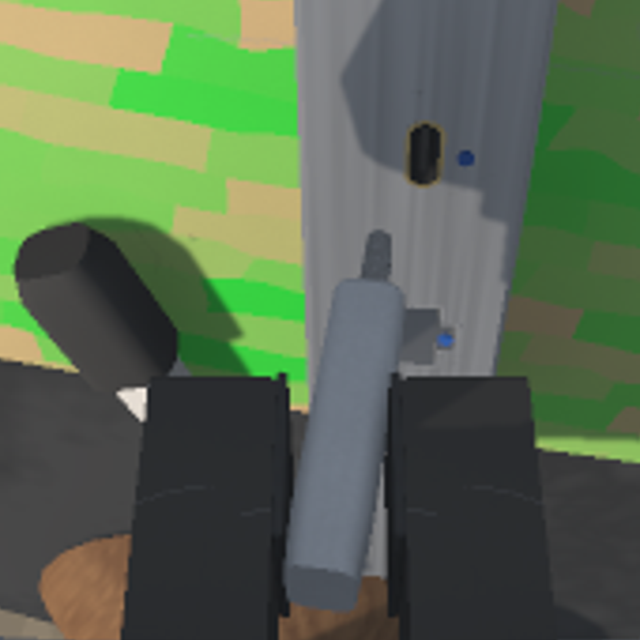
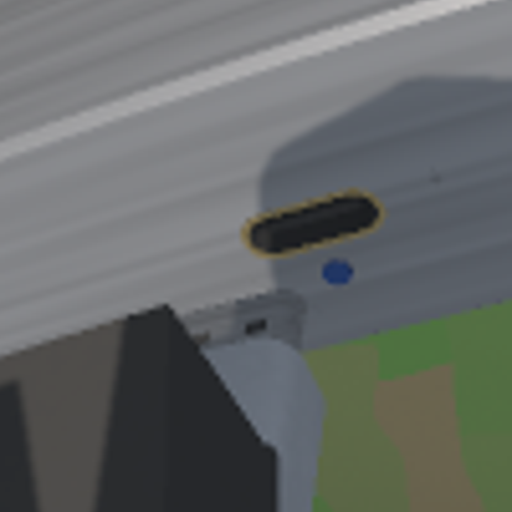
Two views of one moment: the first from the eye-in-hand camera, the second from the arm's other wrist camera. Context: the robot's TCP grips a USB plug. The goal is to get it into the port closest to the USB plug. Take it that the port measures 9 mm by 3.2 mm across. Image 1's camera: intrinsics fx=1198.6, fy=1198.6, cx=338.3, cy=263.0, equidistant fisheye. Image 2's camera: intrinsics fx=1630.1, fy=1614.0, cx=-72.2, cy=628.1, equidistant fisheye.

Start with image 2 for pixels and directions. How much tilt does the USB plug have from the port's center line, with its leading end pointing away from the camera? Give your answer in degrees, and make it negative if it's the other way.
+4
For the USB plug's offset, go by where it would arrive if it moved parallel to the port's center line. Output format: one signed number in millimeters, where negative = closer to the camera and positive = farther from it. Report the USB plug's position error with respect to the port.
-2.7
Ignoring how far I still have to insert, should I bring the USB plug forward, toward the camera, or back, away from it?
I should bring it back.
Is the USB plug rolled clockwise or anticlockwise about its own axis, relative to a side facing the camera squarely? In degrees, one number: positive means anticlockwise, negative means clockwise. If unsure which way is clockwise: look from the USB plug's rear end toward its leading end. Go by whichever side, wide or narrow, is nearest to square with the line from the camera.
+31
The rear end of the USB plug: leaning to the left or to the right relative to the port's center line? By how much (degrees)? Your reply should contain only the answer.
4° left
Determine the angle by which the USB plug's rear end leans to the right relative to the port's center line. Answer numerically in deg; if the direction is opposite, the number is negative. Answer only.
-4
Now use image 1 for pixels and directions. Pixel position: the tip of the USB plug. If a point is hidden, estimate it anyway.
[379, 254]
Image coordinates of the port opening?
[424, 155]
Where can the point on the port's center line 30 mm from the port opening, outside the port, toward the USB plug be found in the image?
[417, 390]
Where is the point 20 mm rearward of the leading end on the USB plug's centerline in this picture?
[349, 423]
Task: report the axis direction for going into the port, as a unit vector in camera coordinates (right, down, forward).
[0.07, -0.77, 0.64]
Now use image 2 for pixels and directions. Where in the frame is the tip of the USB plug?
[241, 313]
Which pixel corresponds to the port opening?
[313, 224]
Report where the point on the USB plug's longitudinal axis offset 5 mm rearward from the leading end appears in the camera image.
[231, 368]
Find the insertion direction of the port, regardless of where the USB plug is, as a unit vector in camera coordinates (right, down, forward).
[0.17, -0.82, 0.55]
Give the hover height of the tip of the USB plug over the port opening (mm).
11.7
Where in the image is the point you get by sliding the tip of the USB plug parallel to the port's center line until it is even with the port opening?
[248, 190]
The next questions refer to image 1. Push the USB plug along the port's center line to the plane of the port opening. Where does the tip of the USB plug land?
[384, 171]
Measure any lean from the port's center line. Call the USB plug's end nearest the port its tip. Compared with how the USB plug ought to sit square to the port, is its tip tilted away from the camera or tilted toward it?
Toward it
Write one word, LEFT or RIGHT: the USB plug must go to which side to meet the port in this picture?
RIGHT
